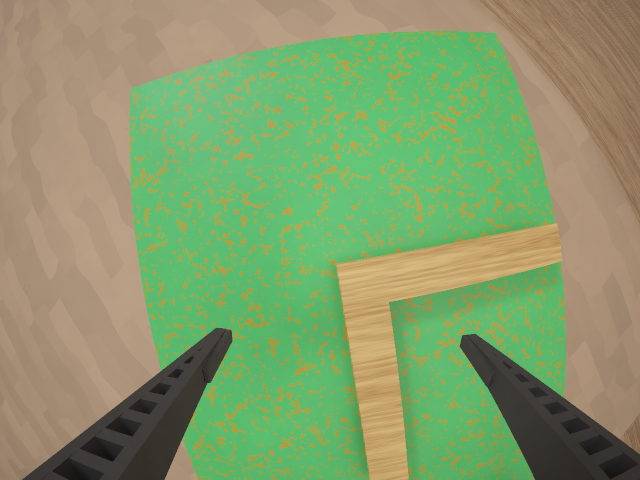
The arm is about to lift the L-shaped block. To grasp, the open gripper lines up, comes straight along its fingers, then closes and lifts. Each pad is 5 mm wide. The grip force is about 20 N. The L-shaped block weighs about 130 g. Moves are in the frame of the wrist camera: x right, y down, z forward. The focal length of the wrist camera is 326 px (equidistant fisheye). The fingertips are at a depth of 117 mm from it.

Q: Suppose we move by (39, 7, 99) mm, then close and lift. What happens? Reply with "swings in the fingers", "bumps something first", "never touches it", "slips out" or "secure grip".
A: secure grip

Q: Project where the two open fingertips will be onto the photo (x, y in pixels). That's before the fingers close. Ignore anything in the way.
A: (327, 304) and (452, 305)

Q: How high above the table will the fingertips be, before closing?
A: 4 mm

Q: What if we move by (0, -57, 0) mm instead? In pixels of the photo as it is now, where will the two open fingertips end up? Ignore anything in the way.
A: (230, 185) and (463, 195)

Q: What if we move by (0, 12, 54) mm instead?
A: (258, 328) and (419, 332)

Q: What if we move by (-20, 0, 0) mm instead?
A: (184, 331) and (412, 344)
